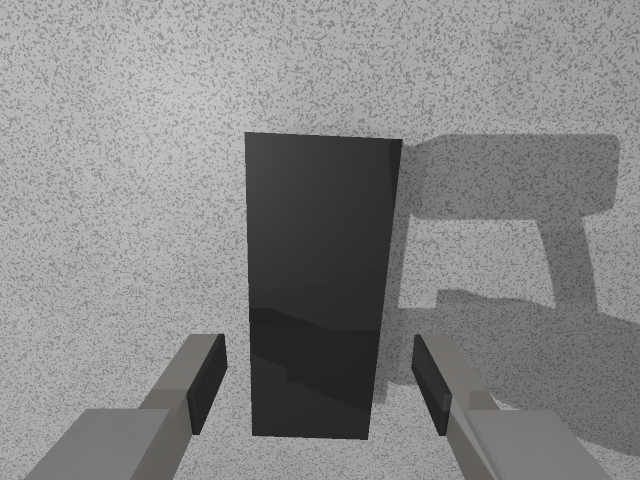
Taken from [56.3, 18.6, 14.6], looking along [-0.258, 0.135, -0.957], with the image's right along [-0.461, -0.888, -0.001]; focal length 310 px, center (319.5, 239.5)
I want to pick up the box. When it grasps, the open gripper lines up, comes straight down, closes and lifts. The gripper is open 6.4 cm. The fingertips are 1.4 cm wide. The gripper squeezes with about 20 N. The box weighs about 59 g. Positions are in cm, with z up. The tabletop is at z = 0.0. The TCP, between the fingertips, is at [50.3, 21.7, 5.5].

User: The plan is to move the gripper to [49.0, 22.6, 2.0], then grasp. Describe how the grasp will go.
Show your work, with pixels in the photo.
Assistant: Open fingertips: [246, 331] and [383, 332]
Their height above the table: 2.0 cm
Way in: clear.
The fingers overlap it by 1.0 cm from their tips.
Width at the pads: 5.6 cm
Once gripped, the pads press on it head-on.
Weight: about 59 g
Center of mass: [316, 293], 1.7 cm horizontally from the middle of where it's gripped
The pads can hold that.
Answer: It's held firmly, and lifts cleanly.
